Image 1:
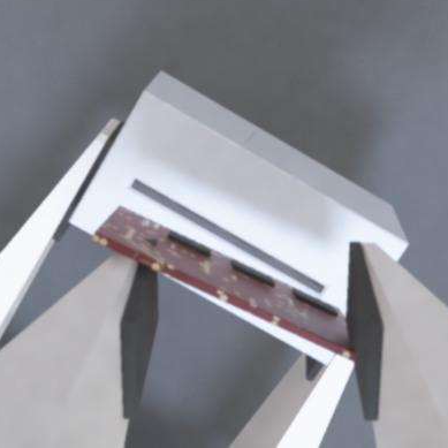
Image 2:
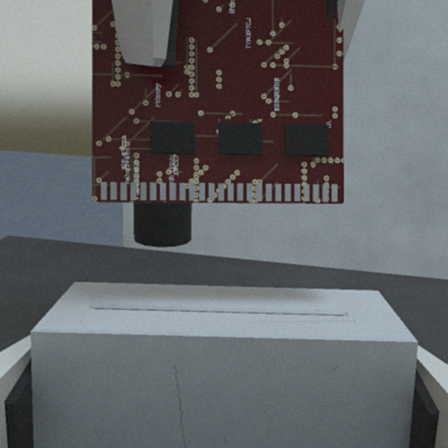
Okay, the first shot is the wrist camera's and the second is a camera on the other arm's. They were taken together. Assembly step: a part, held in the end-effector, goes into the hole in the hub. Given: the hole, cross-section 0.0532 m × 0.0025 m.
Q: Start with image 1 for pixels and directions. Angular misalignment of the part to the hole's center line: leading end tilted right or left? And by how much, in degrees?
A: left, 3 deg
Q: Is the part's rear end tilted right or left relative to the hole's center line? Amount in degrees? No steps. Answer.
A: right, 3 deg
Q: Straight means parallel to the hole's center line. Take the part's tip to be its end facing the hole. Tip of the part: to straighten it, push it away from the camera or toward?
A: Toward
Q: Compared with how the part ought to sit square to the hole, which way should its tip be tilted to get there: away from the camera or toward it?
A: Toward it
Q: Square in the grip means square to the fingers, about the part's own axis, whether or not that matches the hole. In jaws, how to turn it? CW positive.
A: -25°
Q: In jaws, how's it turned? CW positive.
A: +25°
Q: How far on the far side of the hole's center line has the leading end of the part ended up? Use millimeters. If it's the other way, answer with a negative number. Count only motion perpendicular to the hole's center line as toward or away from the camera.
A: -3
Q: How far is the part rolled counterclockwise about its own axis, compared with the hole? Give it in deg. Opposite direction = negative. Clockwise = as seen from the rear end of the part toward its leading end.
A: +5
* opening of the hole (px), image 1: [229, 238]
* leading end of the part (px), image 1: [228, 260]
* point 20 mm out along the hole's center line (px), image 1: [224, 268]
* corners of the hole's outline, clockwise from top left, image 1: [134, 179], [325, 287], [320, 295], [129, 187]
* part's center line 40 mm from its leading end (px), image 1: [236, 297]
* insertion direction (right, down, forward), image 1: [0.00, -0.22, 0.98]
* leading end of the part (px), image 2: [220, 202]
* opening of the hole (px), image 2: [219, 309]
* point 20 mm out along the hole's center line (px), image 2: [222, 216]
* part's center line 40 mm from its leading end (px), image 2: [219, 11]
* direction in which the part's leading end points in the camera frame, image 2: [0.00, 1.00, -0.01]
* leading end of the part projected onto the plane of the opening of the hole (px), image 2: [217, 305]
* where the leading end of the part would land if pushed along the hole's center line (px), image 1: [233, 226]
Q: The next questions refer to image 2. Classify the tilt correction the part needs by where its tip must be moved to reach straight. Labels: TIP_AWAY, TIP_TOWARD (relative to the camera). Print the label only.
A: TIP_AWAY
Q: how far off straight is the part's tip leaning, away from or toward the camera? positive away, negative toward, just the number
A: -12°
